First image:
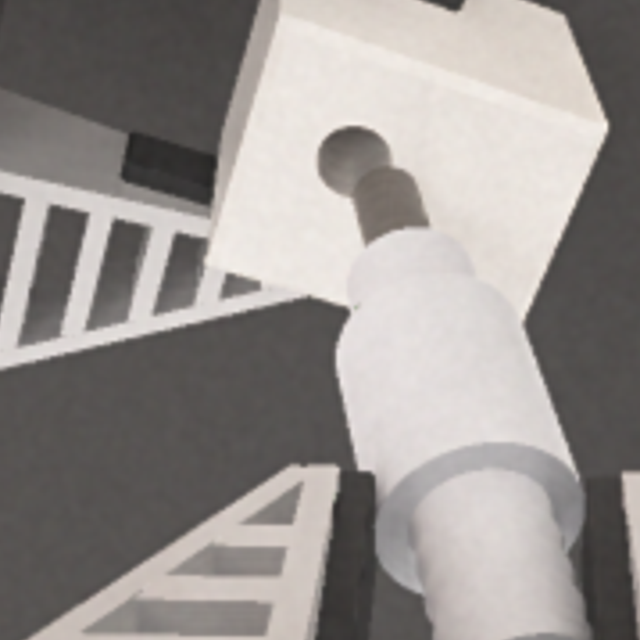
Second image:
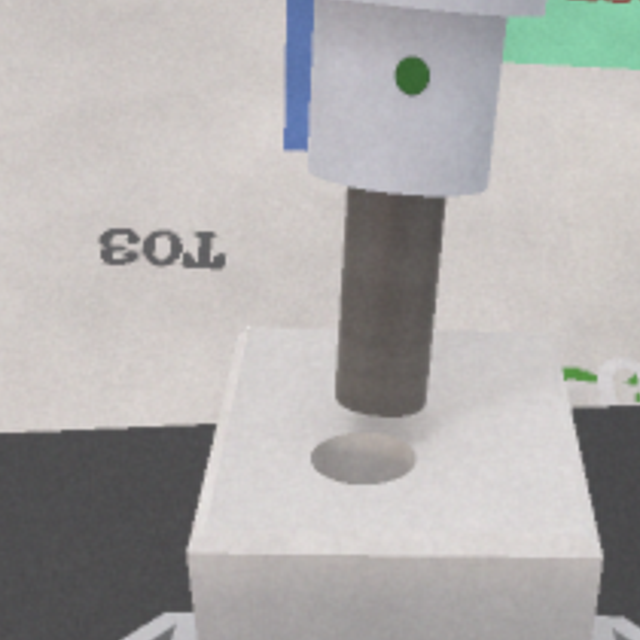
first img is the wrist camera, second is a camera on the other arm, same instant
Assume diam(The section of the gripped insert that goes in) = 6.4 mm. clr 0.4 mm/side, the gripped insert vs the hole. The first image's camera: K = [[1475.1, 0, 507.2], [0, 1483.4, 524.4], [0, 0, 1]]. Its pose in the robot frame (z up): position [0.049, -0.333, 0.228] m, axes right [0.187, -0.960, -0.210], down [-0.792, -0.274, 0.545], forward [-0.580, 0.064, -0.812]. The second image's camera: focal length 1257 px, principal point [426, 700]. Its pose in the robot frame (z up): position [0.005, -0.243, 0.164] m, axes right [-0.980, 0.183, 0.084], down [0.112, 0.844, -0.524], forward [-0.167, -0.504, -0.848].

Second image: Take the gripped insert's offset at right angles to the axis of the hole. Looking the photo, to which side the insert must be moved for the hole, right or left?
Left
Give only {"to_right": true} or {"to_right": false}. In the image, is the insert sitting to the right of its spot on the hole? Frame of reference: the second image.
{"to_right": true}
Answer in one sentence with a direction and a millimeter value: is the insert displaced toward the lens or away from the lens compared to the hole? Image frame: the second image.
It is displaced 3.3 mm away from the lens.
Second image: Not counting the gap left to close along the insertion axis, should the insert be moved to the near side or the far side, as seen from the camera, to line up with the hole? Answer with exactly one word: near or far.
near
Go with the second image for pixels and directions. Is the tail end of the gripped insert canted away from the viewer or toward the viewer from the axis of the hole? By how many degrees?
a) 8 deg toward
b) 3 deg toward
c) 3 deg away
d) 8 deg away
d
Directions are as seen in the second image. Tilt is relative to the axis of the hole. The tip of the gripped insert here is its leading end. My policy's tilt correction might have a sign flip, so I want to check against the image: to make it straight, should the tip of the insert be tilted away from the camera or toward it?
The tip should be tilted away from the camera.
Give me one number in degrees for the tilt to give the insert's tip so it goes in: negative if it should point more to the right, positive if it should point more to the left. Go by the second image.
-5°
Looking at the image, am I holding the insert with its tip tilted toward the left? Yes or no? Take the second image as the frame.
Yes
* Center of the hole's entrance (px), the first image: [354, 162]
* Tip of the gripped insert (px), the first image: [385, 194]
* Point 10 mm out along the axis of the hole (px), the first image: [357, 208]
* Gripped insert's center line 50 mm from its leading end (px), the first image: [494, 573]
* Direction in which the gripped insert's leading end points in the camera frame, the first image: [-0.21, -0.69, 0.69]
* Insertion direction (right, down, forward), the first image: [-0.10, -0.60, 0.79]
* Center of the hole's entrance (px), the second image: [363, 457]
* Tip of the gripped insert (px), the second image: [380, 402]
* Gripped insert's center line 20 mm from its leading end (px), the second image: [405, 83]
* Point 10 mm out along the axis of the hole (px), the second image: [362, 317]
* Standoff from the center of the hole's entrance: 2.5 mm
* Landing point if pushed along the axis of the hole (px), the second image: [380, 434]
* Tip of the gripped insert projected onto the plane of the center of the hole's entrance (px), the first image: [384, 183]
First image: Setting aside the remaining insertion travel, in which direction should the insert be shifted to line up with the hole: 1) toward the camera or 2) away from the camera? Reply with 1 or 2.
1
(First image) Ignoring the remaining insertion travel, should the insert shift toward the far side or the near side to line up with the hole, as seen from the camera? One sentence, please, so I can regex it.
It should shift toward the near side.
